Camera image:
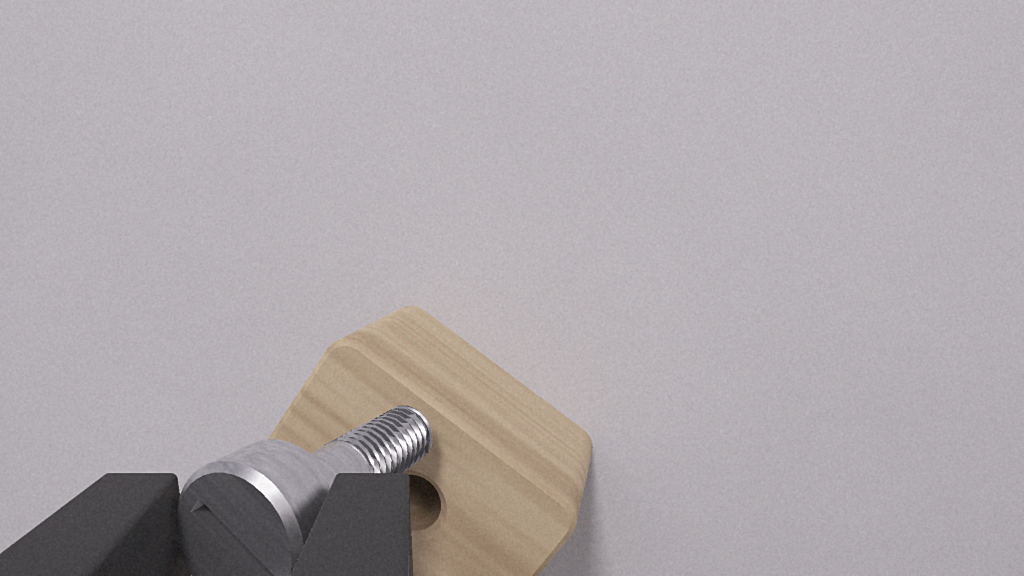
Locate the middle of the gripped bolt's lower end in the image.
[408, 433]
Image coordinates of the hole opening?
[409, 506]
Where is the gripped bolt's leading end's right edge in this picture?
[433, 436]
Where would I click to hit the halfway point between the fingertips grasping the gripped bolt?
[263, 542]
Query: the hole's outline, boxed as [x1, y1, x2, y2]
[381, 477, 438, 534]
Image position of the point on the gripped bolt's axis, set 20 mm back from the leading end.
[314, 491]
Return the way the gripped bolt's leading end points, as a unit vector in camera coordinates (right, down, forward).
[0.37, -0.13, 0.92]
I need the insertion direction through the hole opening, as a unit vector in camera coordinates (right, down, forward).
[0.19, -0.15, 0.97]
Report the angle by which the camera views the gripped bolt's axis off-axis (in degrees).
36
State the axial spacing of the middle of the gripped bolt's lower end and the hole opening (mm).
2.7
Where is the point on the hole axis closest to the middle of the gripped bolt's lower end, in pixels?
[403, 515]
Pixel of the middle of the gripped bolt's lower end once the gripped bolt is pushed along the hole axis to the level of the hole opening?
[414, 426]
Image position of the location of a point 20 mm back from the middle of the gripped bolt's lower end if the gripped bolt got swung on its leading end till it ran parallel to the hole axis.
[345, 497]
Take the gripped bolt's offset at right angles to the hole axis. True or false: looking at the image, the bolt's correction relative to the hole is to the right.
False
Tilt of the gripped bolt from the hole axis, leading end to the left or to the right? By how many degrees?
11° right
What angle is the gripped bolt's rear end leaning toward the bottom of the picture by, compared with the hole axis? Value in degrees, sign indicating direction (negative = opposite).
-1
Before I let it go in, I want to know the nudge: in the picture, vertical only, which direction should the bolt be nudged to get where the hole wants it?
Down
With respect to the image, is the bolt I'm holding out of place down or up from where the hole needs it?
up
